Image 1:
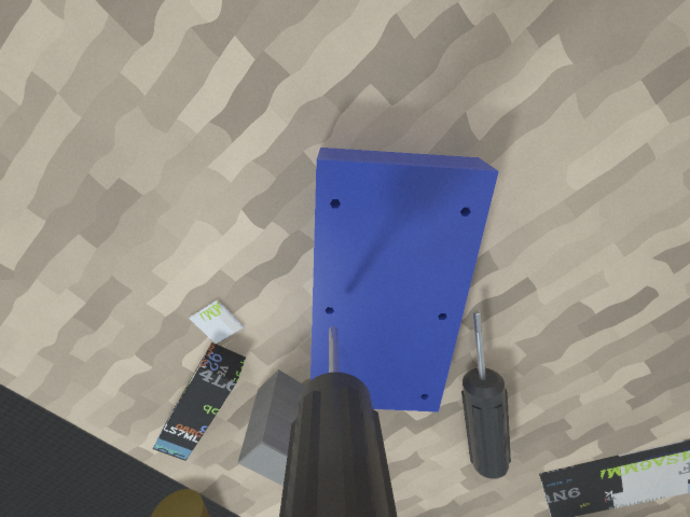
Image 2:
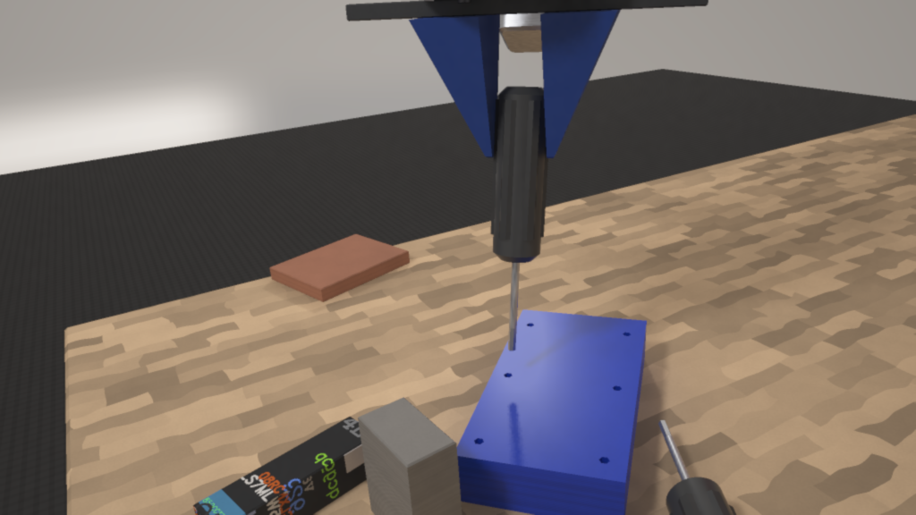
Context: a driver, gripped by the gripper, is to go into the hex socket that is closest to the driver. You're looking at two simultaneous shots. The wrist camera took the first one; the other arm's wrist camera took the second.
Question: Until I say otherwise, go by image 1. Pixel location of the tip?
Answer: [333, 328]
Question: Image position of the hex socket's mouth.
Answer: [329, 310]
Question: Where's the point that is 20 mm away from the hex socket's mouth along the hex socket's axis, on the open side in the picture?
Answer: [327, 343]
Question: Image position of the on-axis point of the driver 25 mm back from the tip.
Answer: [334, 366]
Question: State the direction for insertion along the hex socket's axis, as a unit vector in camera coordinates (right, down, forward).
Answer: [0.00, -0.45, 0.89]
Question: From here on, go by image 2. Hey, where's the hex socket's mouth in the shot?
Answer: [508, 375]
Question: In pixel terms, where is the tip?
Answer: [511, 349]
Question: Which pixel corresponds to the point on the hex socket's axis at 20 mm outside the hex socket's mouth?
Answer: [506, 334]
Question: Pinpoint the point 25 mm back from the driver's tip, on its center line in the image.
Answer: [514, 292]
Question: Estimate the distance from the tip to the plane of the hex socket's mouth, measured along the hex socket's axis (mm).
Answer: 12
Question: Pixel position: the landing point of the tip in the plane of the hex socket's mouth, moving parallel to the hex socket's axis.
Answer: [512, 374]
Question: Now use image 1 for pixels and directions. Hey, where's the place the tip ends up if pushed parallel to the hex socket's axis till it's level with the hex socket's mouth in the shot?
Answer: [334, 309]
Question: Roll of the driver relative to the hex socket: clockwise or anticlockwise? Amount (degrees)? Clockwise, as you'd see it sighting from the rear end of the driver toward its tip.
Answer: Unclear from this view: probably between 5.0 degrees clockwise and 33.0 degrees anticlockwise. I'd look again from closer, or from another side.
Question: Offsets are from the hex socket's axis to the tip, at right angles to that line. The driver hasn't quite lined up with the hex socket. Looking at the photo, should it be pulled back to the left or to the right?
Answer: It should be pulled back to the left.
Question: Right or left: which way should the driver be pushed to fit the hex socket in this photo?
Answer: It should be pushed to the left.
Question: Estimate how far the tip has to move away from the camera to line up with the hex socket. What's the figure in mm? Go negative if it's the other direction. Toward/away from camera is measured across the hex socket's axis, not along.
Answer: 1
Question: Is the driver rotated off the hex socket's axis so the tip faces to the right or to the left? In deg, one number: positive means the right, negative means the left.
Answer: -1.9
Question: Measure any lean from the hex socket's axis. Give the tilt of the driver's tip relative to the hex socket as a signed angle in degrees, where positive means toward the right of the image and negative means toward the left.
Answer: -1.9°
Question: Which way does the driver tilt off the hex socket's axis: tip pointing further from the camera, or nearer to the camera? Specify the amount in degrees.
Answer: 10.5 degrees further
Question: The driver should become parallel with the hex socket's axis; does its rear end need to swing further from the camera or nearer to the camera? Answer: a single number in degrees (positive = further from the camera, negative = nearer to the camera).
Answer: 10.5
